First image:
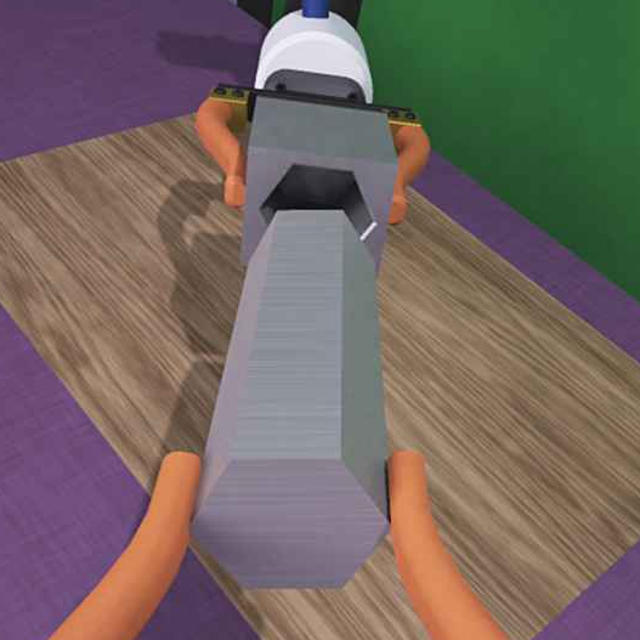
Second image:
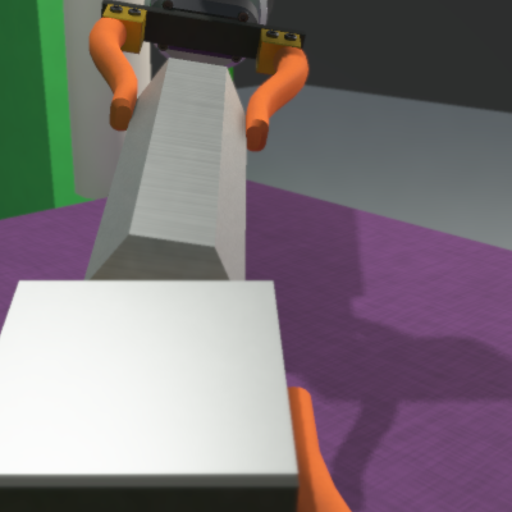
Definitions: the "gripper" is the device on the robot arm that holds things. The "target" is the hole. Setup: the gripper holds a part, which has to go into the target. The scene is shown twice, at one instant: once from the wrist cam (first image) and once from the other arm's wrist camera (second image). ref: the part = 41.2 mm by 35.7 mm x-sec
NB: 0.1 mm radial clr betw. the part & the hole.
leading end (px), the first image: (312, 261)
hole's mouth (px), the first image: (316, 216)
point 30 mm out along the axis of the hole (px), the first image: (317, 256)
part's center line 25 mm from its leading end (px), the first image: (309, 298)
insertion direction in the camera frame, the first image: [-0.05, -0.58, 0.81]
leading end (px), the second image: (163, 300)
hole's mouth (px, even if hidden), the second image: (150, 369)
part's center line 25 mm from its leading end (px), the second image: (171, 247)
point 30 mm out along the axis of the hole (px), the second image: (156, 295)
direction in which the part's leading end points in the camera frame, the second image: [-0.04, 0.59, -0.81]
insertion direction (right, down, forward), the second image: [0.00, 0.56, -0.83]
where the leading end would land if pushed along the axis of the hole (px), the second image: (157, 377)
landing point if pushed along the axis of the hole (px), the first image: (311, 221)
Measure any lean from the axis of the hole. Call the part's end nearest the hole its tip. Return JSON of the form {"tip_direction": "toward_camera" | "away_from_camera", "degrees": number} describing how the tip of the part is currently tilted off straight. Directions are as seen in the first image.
{"tip_direction": "away_from_camera", "degrees": 2}
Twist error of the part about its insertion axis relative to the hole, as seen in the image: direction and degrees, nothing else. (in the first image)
counterclockwise 8°
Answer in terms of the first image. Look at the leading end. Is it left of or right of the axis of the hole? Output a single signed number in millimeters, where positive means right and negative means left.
-1.8
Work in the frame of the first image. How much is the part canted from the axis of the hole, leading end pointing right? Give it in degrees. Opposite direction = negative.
2
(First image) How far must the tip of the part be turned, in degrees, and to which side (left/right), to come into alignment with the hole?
2 degrees, left
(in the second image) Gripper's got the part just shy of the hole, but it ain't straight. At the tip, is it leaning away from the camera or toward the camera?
Away
